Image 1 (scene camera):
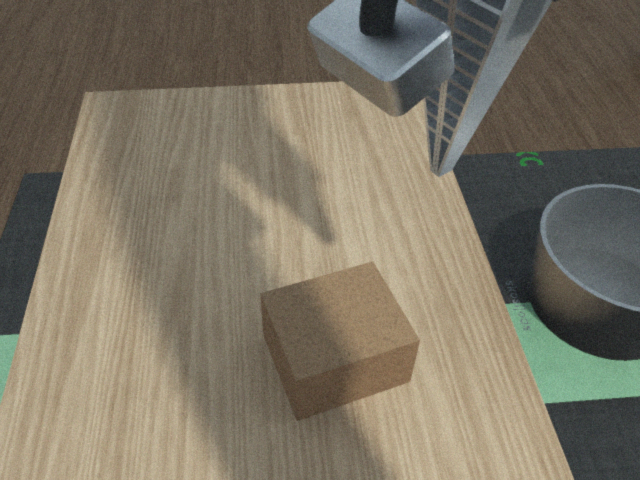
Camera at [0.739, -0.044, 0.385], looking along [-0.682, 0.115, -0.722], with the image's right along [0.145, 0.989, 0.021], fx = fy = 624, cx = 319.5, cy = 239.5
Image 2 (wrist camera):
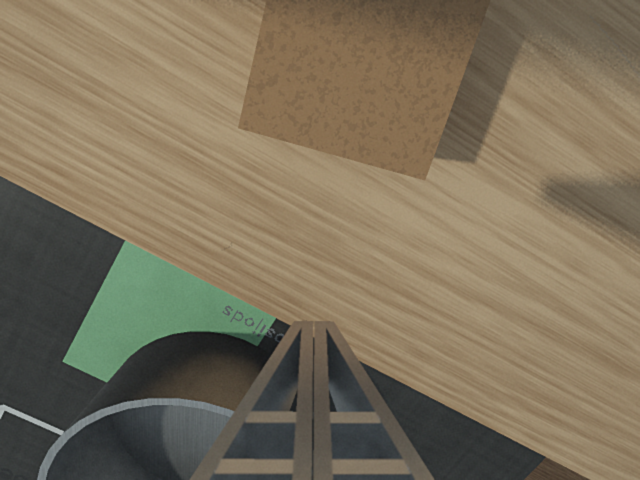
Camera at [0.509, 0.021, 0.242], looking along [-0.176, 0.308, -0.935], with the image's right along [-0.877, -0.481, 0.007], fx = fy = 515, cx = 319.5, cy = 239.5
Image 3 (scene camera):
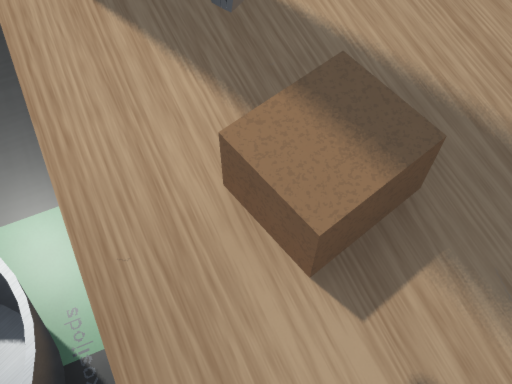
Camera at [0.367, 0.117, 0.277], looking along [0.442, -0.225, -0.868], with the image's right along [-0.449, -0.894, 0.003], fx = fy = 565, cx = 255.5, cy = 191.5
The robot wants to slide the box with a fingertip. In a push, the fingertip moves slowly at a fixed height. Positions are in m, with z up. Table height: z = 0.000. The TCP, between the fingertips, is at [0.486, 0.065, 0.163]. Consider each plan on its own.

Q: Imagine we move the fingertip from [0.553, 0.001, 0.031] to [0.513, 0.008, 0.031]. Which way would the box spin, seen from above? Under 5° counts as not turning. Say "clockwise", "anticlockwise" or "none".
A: none

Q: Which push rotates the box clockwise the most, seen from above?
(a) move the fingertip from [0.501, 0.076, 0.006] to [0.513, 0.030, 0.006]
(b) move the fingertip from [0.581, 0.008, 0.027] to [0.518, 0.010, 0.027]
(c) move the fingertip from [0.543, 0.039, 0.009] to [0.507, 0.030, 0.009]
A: (a)

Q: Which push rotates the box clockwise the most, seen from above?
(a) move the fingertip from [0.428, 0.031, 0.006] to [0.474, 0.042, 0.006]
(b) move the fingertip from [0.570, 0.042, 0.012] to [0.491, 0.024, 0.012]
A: (a)

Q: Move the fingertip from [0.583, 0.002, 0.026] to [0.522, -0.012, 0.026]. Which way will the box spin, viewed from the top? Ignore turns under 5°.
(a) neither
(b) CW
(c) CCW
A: b

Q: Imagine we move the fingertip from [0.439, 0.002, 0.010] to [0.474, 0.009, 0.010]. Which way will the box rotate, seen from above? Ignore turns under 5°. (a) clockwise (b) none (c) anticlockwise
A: b

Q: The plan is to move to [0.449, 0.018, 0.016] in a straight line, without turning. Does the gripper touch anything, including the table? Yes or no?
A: Yes

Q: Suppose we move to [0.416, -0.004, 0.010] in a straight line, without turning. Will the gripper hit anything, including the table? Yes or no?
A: No

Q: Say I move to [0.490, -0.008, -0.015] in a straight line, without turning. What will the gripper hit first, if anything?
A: The box
